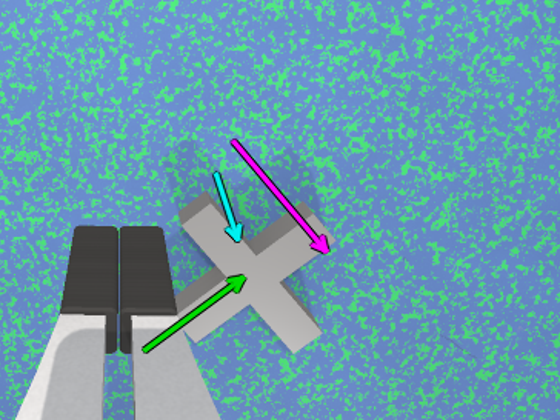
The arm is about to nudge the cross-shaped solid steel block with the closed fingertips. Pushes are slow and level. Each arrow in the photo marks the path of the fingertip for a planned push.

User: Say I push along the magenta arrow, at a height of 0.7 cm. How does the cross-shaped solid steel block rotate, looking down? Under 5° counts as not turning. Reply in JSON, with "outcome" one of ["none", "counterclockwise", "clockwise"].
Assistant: {"outcome": "clockwise"}
